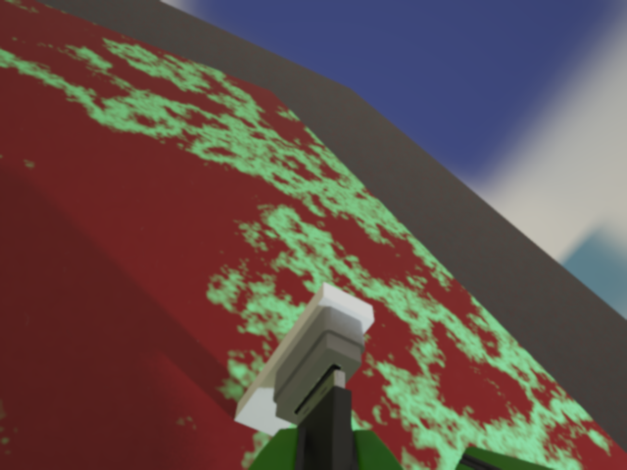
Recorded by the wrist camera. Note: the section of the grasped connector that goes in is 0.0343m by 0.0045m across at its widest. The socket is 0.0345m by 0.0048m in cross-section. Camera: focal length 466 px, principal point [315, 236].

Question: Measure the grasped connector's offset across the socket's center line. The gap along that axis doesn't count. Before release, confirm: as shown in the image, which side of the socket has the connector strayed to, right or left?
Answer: Right

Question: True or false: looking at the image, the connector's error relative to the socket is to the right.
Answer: True

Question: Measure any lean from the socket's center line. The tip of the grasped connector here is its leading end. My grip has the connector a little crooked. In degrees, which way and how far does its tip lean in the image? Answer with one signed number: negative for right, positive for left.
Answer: -2°

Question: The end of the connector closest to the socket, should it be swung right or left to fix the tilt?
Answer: It should be swung left.

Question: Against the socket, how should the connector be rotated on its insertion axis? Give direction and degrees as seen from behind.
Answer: Clockwise 4°

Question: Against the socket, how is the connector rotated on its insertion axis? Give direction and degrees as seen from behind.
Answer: Anticlockwise 4°

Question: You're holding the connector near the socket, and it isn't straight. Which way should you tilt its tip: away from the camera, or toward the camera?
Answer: away

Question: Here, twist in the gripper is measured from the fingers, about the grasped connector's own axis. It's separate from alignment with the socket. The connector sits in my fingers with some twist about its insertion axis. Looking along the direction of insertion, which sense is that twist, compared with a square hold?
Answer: Clockwise

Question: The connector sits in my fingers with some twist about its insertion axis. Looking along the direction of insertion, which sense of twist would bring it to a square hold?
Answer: Counterclockwise

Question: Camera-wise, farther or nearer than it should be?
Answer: Nearer
